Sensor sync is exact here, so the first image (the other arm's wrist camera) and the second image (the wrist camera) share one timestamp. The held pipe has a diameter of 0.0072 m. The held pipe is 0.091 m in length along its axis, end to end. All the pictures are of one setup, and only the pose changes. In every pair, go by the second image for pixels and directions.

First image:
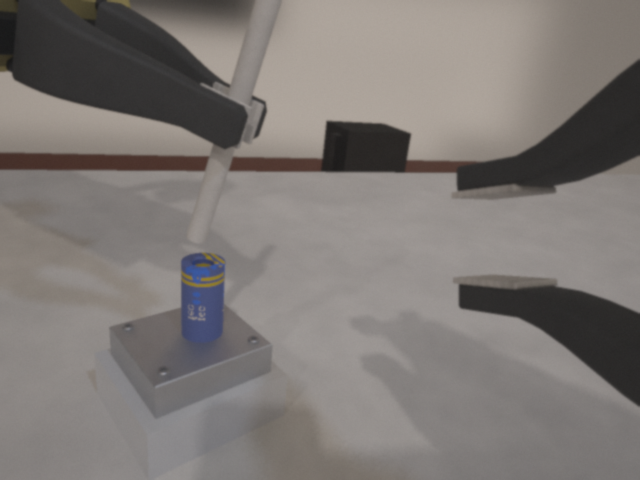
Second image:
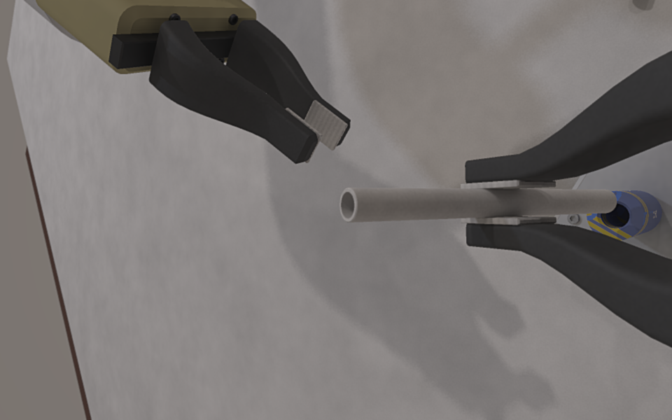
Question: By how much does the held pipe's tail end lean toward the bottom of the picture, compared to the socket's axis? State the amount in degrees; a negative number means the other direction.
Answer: 0

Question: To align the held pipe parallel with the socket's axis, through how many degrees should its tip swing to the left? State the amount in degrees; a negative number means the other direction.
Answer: +17

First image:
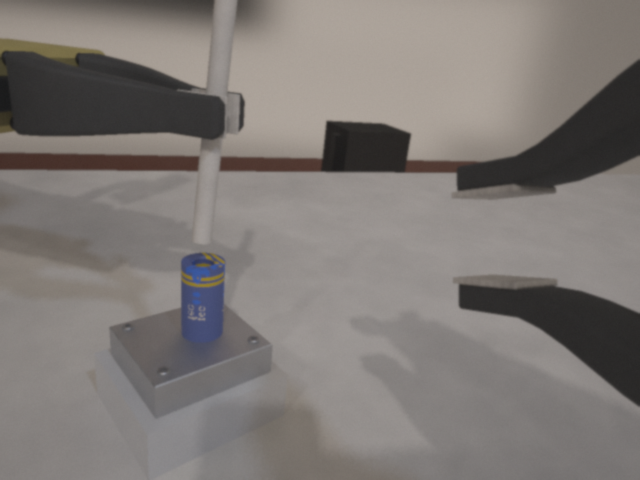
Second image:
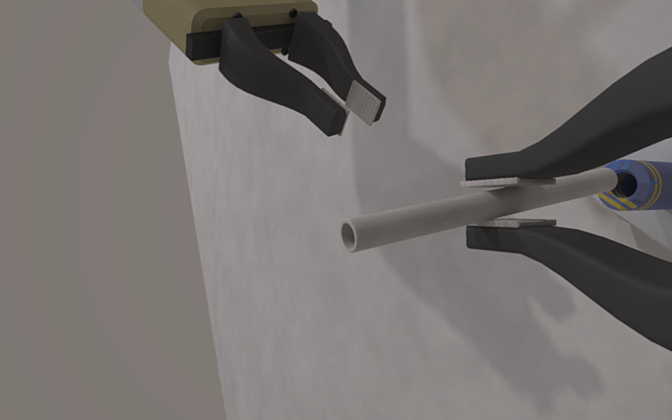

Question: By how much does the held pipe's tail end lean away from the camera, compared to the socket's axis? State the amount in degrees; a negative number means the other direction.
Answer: 0

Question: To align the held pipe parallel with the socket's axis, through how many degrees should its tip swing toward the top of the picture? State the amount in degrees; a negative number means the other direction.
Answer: -8

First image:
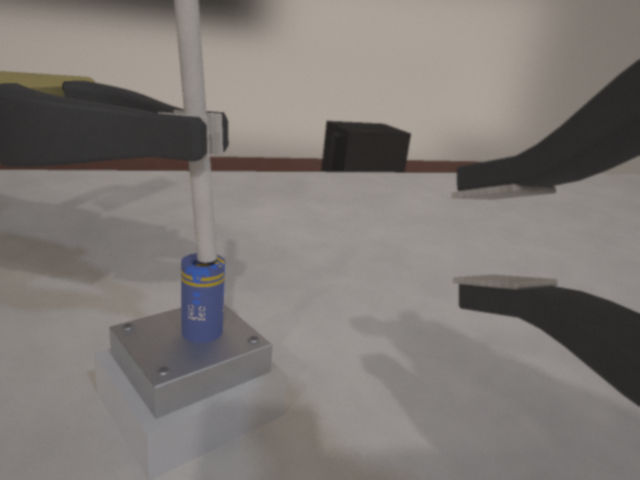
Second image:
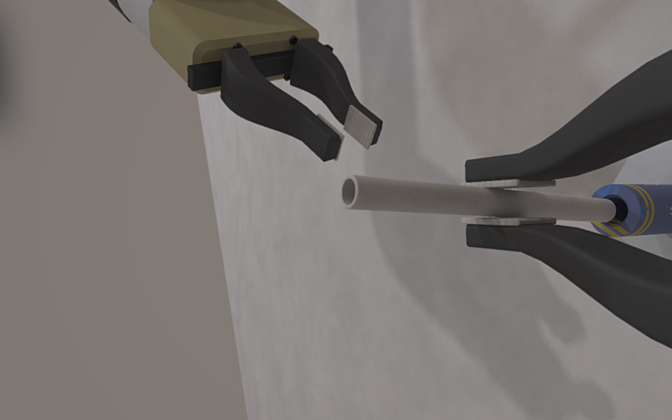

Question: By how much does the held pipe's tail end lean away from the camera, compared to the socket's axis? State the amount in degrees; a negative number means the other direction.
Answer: -4

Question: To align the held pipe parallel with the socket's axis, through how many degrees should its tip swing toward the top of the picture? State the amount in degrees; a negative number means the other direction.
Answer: +3

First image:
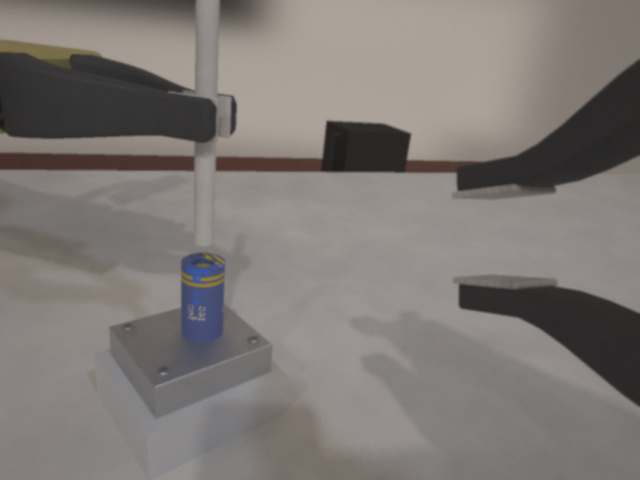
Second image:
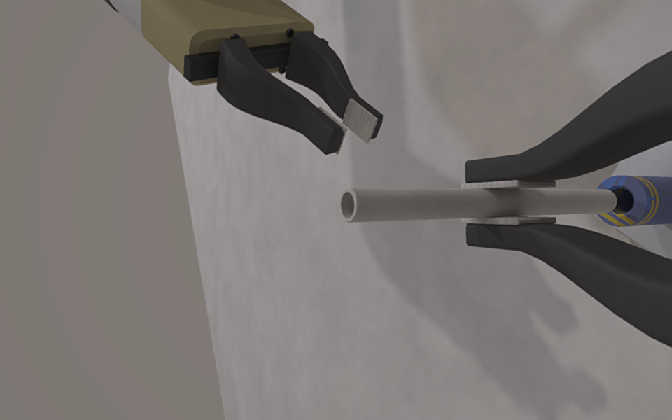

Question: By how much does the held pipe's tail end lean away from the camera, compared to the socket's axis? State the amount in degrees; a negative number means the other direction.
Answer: 0

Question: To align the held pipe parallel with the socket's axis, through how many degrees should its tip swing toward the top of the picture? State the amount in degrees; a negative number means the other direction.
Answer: 0

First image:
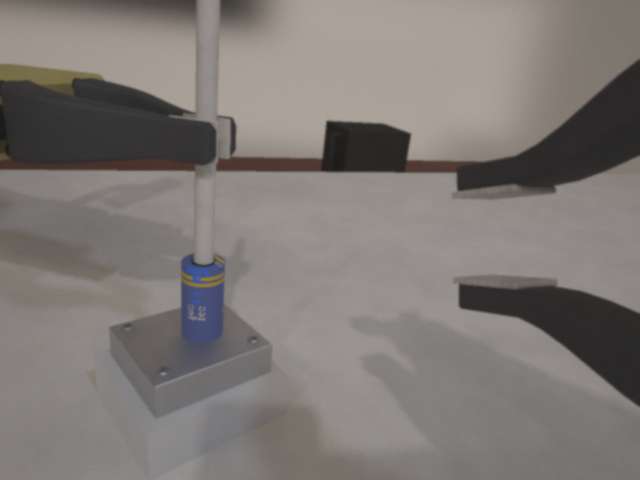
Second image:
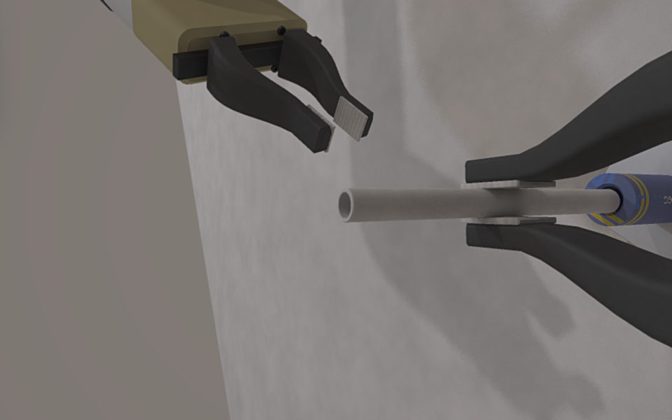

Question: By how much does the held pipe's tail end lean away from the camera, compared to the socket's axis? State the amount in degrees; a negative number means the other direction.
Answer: 0

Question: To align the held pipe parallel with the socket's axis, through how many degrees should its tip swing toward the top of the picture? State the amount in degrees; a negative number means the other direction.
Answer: 0

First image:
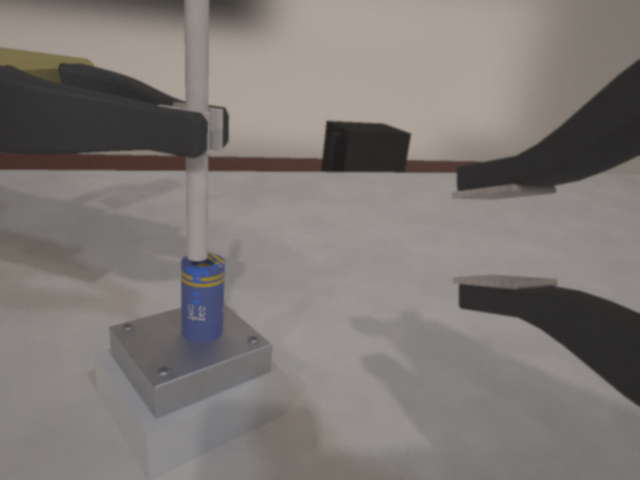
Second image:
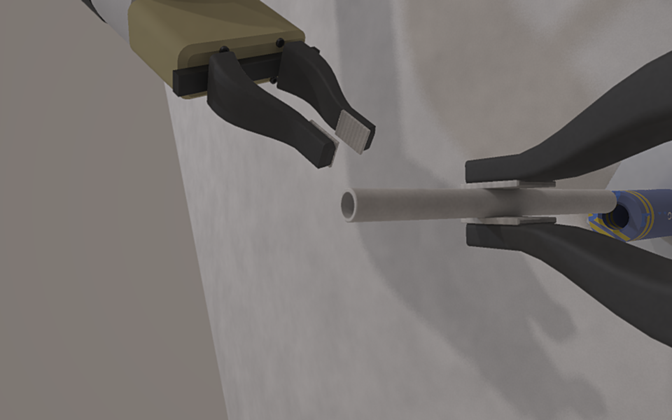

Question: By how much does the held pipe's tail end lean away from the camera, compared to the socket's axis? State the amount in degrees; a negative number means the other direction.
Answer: 0

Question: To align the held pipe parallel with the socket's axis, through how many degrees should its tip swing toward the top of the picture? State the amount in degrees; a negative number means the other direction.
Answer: +1
